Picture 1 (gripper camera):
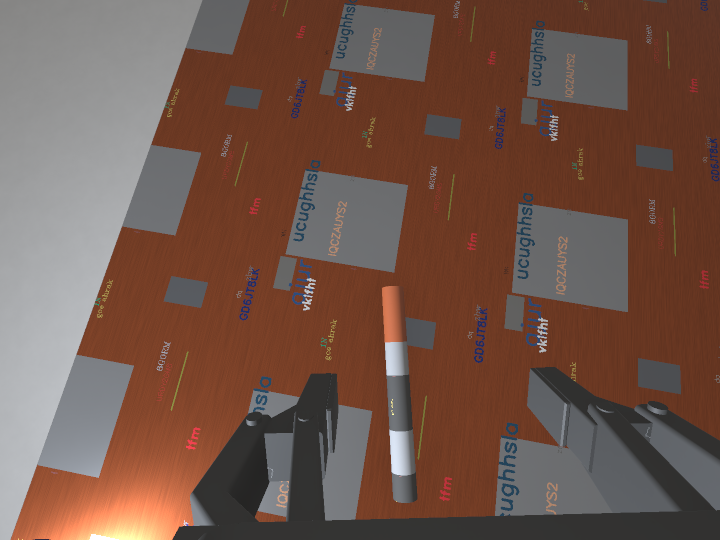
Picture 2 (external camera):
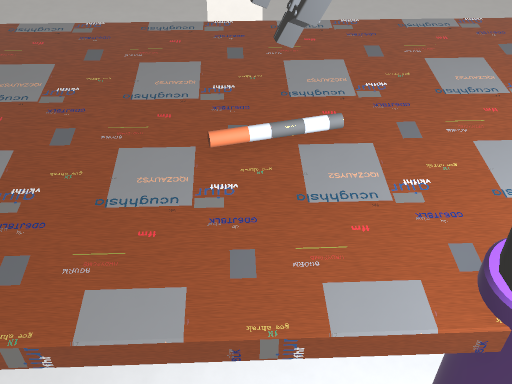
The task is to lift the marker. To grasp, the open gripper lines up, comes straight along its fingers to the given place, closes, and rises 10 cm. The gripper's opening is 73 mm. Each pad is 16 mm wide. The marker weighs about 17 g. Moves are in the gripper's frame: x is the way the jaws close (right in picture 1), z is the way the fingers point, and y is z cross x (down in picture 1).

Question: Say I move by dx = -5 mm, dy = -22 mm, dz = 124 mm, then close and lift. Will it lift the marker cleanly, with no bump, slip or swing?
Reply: No

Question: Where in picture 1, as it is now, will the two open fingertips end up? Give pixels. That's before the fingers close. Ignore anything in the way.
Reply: (339, 271) and (440, 268)

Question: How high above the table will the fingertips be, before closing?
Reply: 19 mm
